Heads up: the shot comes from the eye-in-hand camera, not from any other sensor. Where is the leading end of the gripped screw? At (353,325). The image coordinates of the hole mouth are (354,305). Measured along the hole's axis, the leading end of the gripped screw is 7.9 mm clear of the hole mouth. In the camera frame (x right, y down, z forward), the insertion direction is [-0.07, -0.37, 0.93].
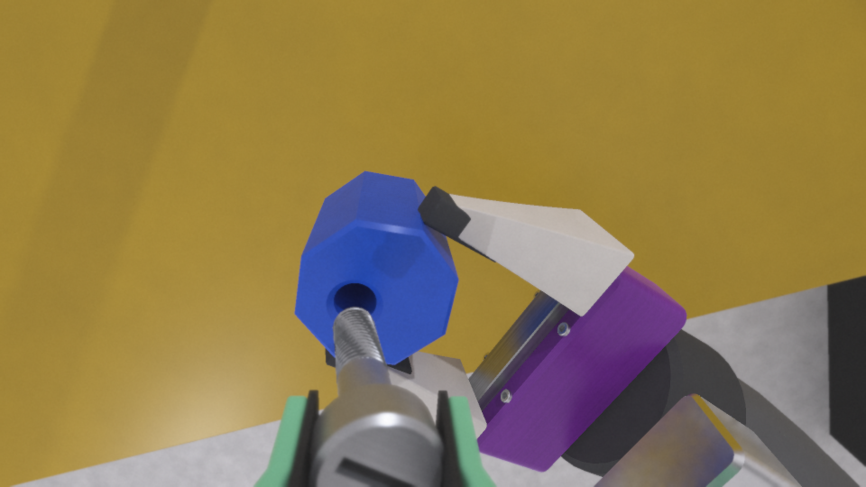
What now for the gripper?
Tilt the gripped screw's tail end 7 degrees left and 10 degrees away from the camera, pivoting on its tip. Shift the gripped screw 2.2 mm towards the camera. Then guide it straight in.
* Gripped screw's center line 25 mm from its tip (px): (360,367)
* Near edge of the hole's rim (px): (357,286)
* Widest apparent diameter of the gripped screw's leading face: 41 px
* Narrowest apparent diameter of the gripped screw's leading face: 37 px
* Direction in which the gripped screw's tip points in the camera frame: [-0.21, -0.22, 0.95]
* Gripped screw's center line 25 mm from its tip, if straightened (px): (346,381)
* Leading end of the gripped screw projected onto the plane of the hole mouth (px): (355,311)
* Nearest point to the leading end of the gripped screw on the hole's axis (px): (352,319)
